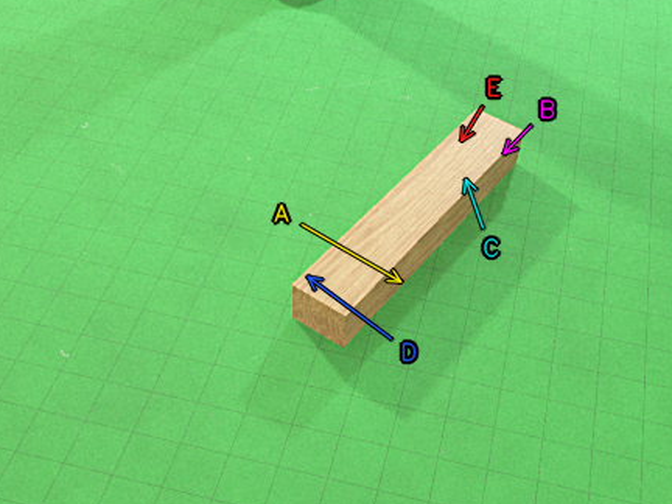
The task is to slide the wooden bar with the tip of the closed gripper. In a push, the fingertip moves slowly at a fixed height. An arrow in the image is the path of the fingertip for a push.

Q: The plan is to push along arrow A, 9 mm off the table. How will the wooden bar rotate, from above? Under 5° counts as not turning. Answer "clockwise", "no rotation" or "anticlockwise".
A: anticlockwise
